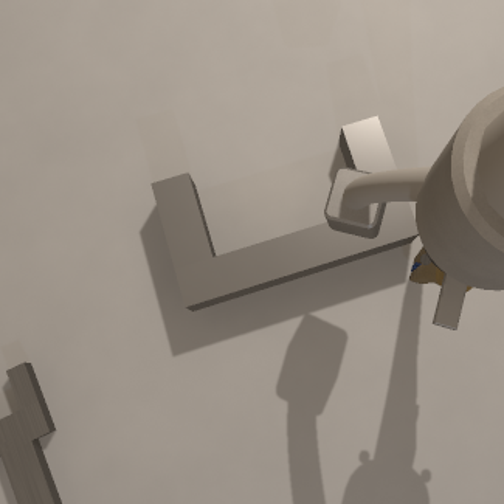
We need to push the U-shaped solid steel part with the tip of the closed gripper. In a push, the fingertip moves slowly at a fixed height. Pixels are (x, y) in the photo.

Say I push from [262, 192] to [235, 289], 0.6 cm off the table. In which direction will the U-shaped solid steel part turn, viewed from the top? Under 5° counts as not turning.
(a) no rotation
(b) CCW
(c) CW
b

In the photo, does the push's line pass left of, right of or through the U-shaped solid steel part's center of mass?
Left of it

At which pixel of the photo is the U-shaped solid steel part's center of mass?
[289, 229]

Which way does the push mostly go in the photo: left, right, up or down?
down
